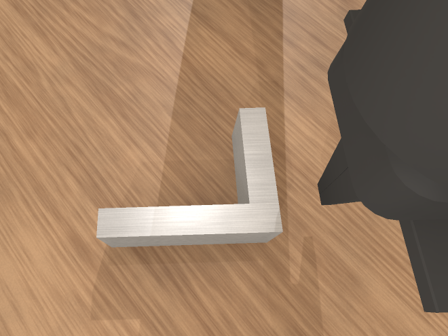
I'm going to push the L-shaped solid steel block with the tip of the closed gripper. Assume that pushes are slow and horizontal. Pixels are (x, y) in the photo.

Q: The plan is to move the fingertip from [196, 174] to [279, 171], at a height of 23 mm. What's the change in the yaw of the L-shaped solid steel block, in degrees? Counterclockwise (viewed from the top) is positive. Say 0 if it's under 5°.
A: -6
